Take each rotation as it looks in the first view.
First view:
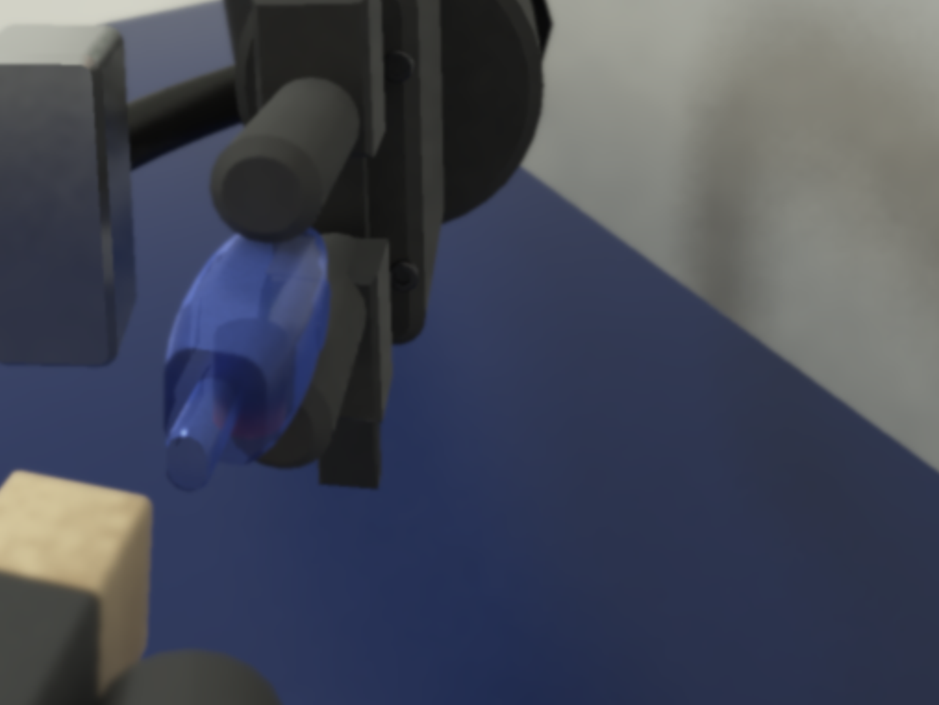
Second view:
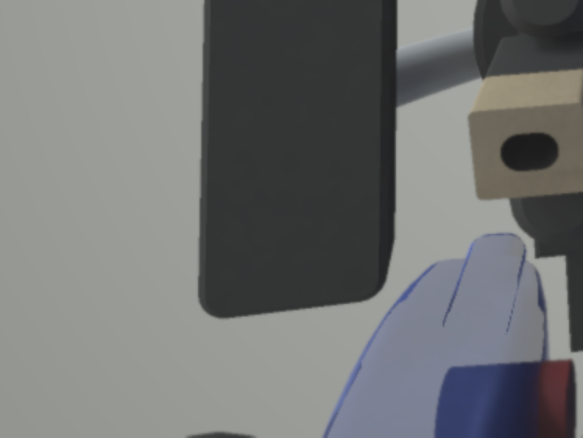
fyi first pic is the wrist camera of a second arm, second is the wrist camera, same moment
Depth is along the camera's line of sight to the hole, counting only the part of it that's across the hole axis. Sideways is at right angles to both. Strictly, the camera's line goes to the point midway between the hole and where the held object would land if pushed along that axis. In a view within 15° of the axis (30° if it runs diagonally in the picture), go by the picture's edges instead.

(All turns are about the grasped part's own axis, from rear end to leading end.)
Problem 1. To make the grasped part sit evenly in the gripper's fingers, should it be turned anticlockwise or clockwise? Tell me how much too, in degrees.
5 deg anticlockwise
